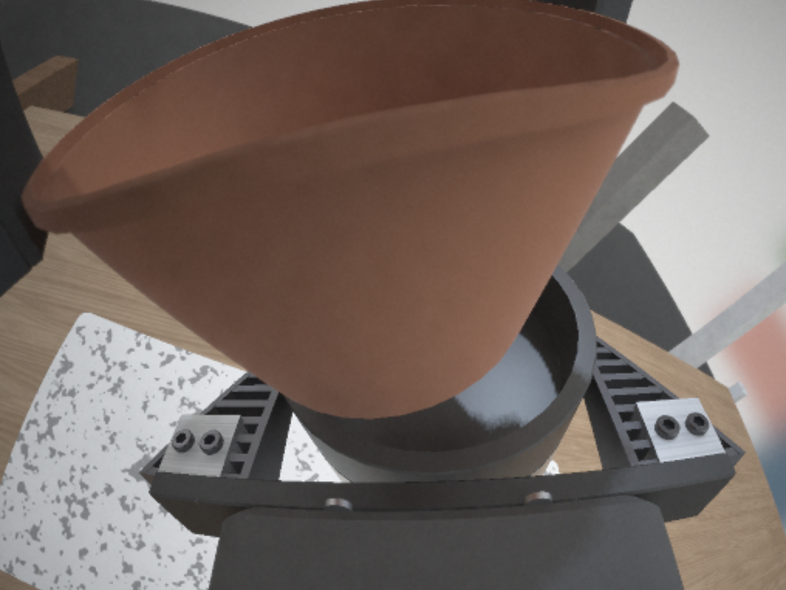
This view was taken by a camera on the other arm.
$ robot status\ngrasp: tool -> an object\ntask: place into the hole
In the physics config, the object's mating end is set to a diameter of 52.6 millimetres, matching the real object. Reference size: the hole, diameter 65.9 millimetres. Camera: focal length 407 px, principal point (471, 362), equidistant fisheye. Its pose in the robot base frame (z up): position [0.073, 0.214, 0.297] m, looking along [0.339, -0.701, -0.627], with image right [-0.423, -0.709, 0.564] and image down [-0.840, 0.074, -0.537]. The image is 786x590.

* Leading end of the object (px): (382, 289)
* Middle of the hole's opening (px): (433, 316)
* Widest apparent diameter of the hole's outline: 286 px
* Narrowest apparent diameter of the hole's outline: 218 px
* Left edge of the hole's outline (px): (293, 334)
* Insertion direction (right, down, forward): [-0.03, 0.59, 0.81]
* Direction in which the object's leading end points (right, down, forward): [0.00, 0.56, 0.83]

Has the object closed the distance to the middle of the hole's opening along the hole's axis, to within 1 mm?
No
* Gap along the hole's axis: 16.0 mm
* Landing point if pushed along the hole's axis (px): (392, 343)

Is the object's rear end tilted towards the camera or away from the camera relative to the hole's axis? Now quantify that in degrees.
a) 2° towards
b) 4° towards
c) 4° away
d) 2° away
a

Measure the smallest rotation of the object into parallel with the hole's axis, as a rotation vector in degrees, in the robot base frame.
[2, 1, -1]

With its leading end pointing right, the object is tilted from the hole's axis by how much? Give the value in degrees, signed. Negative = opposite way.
+2

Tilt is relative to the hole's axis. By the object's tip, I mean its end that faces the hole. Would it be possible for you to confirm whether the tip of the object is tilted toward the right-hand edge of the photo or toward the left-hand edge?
It is tilted toward the right-hand edge.

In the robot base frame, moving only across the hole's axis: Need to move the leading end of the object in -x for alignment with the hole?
No

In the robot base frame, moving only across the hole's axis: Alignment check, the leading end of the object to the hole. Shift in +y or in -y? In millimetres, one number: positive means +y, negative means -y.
-10.1

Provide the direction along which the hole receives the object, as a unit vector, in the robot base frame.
[-0.21, -0.50, -0.84]

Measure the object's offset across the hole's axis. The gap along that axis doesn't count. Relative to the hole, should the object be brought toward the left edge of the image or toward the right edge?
It should be brought toward the right edge.

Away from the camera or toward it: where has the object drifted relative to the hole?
Toward it

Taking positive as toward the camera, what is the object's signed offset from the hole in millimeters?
+6.6 mm
